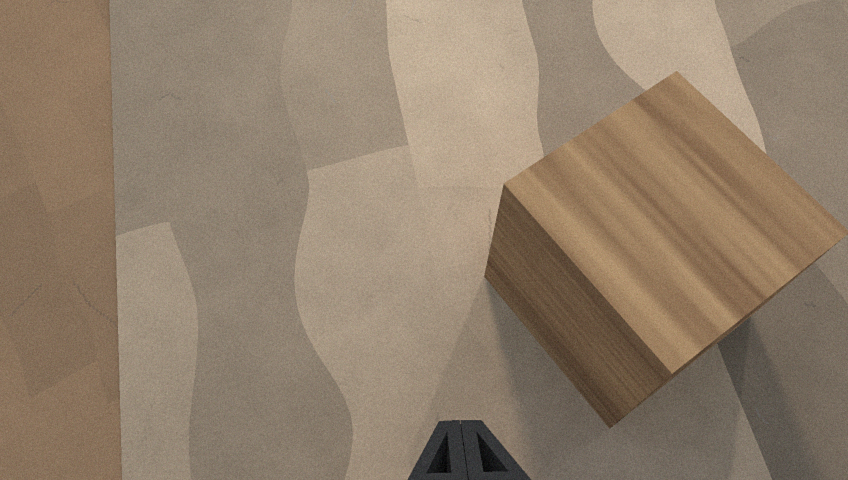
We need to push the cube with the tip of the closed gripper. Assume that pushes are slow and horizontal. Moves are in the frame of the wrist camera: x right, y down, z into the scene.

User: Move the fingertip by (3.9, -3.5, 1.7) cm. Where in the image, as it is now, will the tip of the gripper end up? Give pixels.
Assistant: (622, 269)

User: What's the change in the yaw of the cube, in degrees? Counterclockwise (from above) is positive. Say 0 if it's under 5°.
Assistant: 0

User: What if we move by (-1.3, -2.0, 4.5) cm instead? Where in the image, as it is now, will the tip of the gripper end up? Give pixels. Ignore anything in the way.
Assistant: (403, 322)

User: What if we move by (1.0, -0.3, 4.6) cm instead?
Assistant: (490, 382)

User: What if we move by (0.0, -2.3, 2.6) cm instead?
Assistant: (454, 317)

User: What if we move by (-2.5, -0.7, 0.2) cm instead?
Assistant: (343, 404)

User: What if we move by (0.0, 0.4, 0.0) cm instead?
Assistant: (459, 456)
